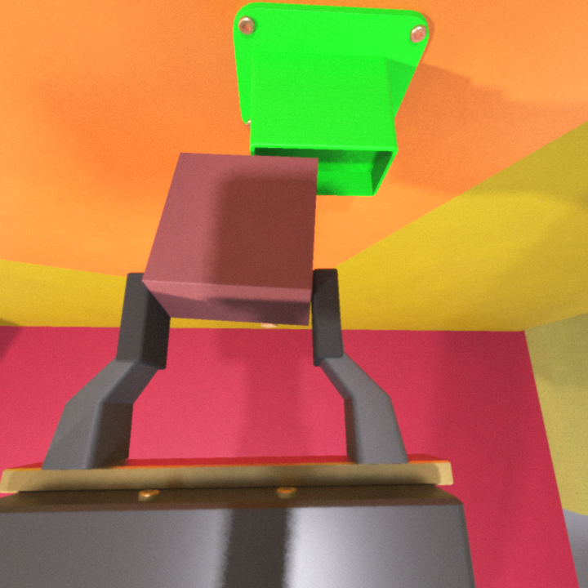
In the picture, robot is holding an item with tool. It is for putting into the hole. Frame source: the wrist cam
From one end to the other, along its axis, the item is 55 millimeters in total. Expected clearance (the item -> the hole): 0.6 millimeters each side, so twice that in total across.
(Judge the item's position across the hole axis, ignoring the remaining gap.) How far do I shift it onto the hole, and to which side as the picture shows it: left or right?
27 mm to the right
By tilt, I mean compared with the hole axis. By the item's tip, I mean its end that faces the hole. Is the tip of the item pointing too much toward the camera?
No
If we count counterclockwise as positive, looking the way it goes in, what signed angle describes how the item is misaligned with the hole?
4°
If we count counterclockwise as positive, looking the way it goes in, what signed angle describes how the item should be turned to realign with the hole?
-4°
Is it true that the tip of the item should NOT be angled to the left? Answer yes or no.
no
